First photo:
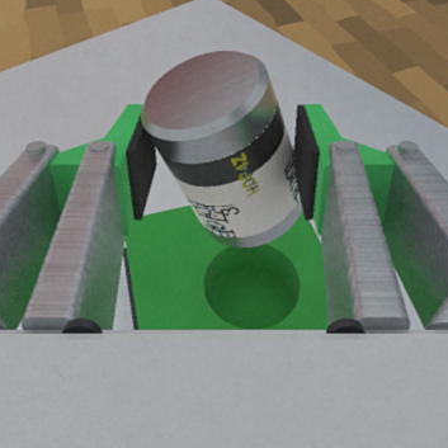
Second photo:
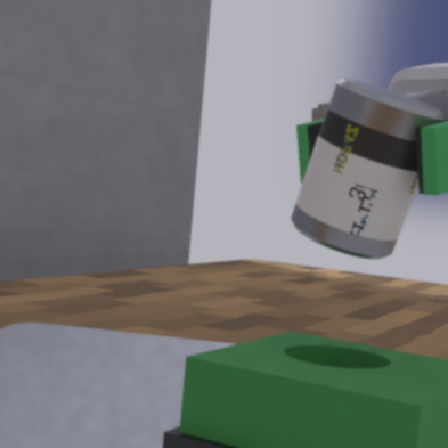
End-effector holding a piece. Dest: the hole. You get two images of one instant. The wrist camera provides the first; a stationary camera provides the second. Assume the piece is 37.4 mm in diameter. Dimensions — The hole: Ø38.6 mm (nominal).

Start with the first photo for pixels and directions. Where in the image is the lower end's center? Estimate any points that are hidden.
(253, 204)

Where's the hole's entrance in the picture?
(251, 282)

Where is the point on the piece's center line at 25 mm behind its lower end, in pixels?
(231, 155)

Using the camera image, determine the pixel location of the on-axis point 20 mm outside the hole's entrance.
(253, 254)

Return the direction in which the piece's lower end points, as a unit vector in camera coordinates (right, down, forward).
[0.31, 0.70, 0.65]

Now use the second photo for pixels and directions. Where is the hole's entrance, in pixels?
(336, 356)

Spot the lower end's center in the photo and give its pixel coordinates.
(339, 239)

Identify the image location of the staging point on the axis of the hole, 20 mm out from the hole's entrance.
(342, 301)

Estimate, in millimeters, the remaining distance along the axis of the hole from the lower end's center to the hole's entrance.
42.1 mm

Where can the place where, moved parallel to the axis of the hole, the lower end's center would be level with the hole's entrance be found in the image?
(327, 357)

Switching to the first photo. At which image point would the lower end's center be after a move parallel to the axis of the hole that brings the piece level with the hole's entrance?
(250, 270)

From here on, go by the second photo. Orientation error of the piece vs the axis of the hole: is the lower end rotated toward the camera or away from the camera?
Away

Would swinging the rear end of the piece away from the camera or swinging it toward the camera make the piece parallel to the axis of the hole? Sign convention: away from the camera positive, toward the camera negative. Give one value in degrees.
12

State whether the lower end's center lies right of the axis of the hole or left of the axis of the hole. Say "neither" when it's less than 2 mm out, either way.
Left

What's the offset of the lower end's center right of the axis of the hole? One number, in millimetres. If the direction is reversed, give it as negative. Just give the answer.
-3.1

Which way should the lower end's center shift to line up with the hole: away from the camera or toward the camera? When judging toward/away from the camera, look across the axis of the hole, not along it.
Away

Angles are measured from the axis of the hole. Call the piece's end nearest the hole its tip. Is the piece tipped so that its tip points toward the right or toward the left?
Its tip points toward the left.

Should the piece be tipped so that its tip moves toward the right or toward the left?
Its tip should move toward the right.

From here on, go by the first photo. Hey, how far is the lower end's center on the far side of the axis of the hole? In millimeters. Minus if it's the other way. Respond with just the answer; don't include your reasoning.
5.4
